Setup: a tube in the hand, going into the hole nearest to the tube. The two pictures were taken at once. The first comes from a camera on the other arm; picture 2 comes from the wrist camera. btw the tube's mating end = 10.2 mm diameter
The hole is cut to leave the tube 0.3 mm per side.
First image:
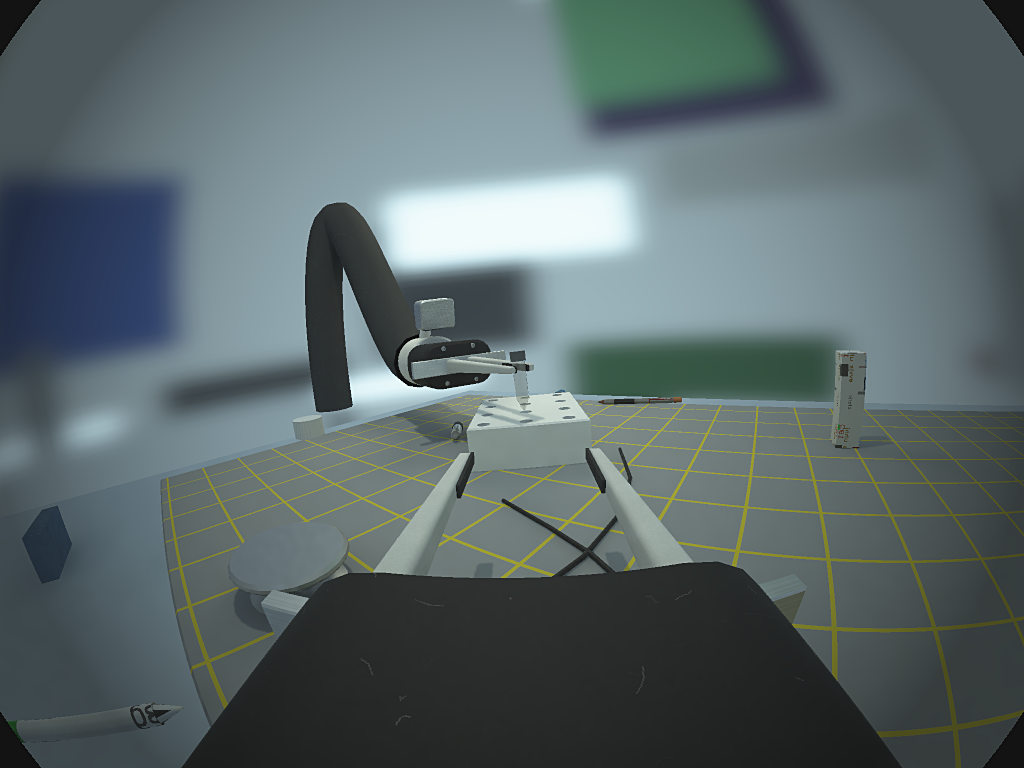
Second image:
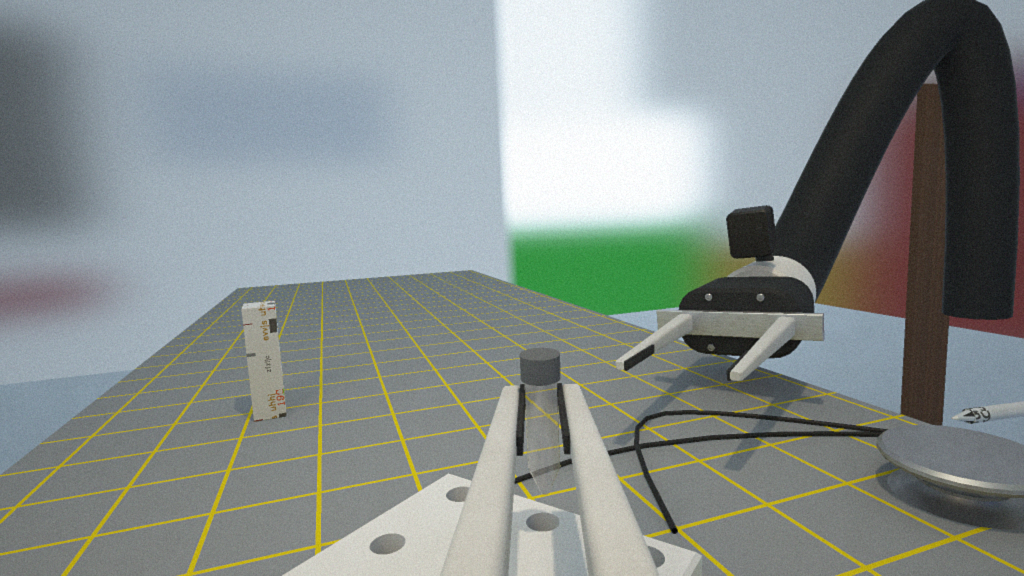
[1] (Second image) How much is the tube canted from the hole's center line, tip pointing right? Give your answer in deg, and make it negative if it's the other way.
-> 0
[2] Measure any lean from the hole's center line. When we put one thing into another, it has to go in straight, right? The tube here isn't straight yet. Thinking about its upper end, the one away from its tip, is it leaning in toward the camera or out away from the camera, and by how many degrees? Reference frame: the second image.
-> In toward the camera, 4 degrees.
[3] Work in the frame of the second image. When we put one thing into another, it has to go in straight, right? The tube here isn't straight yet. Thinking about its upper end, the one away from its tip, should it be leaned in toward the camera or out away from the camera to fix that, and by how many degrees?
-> Out away from the camera, 4 degrees.
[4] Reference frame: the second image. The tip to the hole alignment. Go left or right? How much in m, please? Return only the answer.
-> 0.001 m left
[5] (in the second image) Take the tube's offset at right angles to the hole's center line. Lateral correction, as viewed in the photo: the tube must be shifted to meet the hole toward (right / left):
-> Left
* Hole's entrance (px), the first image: (526, 421)
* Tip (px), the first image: (524, 409)
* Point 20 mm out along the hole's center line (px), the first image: (524, 396)
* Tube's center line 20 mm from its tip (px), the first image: (521, 384)
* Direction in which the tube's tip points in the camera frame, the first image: [0.12, 0.99, 0.09]
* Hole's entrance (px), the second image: (542, 521)
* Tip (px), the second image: (545, 492)
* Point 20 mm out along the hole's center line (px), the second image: (540, 463)
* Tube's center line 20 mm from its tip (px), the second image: (542, 435)
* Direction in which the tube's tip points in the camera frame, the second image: [0.05, 0.98, 0.20]
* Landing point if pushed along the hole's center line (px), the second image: (546, 521)
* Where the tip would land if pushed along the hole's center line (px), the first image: (525, 421)
